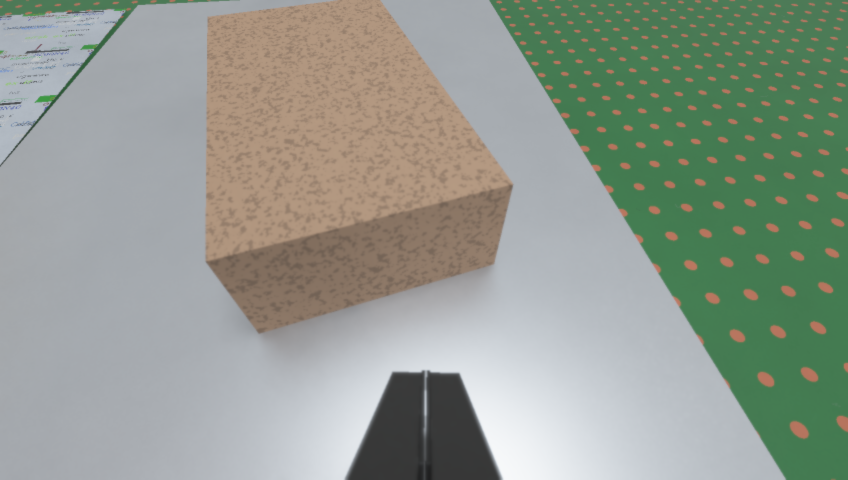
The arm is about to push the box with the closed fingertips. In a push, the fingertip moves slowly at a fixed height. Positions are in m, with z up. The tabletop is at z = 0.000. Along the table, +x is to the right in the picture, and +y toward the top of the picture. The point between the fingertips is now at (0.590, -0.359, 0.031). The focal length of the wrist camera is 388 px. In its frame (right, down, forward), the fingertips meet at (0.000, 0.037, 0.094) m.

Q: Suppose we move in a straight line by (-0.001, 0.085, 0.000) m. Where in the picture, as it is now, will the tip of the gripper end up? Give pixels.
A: (423, 165)

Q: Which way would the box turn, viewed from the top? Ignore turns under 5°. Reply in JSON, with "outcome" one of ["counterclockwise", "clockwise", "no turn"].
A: {"outcome": "counterclockwise"}
